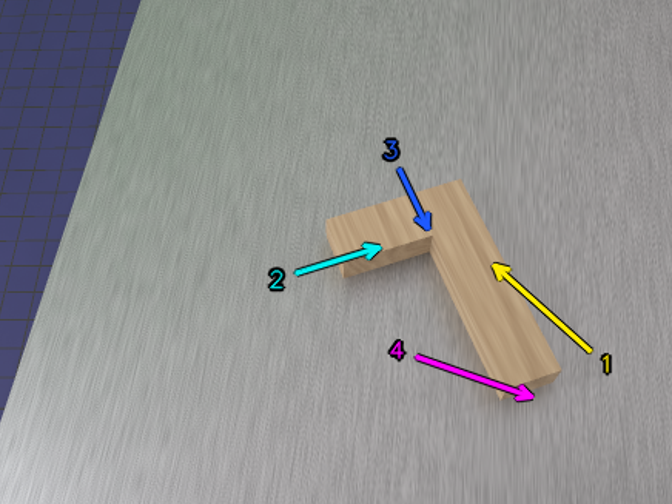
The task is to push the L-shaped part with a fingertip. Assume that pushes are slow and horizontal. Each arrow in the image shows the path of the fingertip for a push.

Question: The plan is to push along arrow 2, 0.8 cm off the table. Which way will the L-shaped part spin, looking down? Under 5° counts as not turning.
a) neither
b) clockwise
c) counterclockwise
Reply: b
